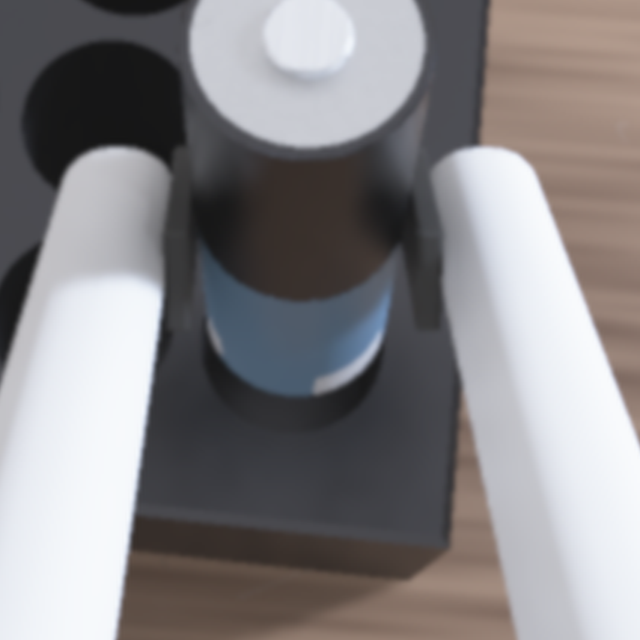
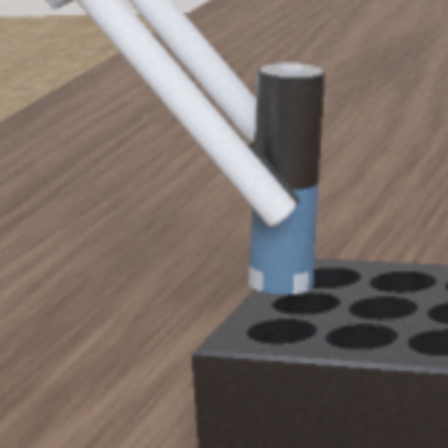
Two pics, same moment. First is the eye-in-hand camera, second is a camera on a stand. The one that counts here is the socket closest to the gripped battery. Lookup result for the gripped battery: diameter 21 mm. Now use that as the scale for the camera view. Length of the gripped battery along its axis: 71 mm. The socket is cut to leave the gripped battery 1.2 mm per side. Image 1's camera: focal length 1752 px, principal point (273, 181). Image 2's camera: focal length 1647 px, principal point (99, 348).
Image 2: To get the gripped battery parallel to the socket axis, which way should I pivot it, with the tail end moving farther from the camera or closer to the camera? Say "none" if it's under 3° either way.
none
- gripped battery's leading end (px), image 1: (296, 310)
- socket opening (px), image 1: (292, 341)
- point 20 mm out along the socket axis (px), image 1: (297, 306)
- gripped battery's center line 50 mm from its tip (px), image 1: (303, 139)
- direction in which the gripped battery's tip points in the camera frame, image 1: [0.00, 0.38, 0.92]
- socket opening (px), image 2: (281, 331)
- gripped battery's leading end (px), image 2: (280, 284)
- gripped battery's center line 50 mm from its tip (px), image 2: (288, 133)
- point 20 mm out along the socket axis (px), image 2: (278, 273)
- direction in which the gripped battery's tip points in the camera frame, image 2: [-0.01, 0.93, 0.37]
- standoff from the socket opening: 16 mm
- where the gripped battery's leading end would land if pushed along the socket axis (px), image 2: (282, 331)
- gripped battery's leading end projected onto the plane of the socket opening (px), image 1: (292, 339)
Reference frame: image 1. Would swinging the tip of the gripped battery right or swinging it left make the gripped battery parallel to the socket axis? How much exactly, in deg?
left, 1°
